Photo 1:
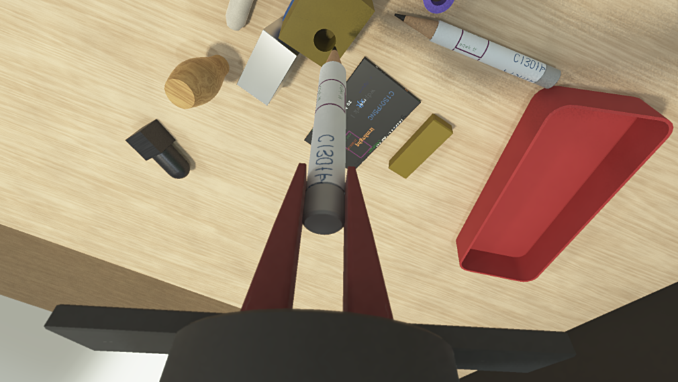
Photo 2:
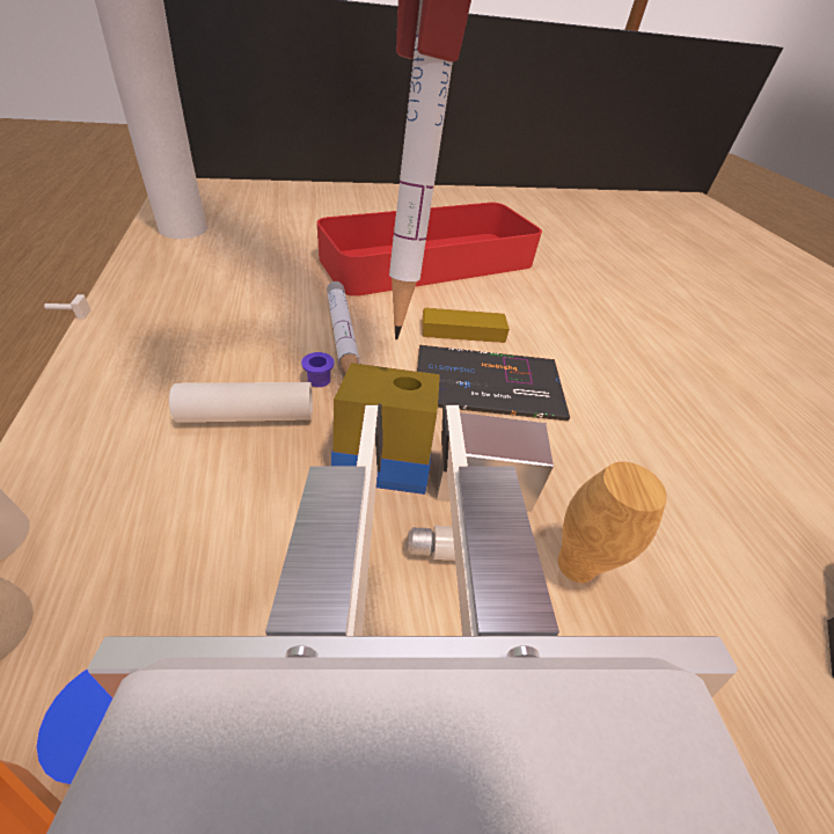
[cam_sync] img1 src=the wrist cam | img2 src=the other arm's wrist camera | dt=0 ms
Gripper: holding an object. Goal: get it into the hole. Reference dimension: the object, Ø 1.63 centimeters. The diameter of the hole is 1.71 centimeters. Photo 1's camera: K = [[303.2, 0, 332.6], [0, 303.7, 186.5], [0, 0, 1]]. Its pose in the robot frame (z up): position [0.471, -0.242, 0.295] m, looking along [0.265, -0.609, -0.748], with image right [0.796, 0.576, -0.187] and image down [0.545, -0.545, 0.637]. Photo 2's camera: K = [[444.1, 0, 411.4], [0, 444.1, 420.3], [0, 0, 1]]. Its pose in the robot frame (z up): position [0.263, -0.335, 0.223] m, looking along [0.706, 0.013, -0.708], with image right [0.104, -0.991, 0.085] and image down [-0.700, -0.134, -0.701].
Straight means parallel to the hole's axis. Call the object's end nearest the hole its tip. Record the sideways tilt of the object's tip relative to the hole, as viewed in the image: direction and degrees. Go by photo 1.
Right, 2°
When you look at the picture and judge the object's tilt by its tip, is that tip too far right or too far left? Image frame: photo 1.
The tip is too far right.
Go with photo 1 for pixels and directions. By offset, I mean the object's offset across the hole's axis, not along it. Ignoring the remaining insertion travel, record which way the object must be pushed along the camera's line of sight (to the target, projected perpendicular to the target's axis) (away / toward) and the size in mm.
Away, 6 mm
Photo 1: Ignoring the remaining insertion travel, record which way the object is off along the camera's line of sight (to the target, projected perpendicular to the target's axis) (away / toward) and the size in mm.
Toward, 6 mm
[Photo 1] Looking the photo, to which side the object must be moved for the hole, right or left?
Left
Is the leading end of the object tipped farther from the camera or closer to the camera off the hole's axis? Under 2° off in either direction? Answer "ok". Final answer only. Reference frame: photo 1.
ok
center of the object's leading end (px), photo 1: [334, 47]
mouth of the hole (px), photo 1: [324, 40]
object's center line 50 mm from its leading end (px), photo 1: [332, 86]
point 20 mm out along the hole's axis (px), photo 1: [324, 52]
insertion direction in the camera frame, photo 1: [0.00, -0.74, 0.67]
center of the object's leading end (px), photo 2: [396, 339]
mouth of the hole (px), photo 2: [407, 383]
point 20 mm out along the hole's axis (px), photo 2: [411, 352]
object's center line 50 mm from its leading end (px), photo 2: [408, 248]
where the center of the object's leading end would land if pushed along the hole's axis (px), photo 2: [392, 379]
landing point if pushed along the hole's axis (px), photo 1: [334, 32]
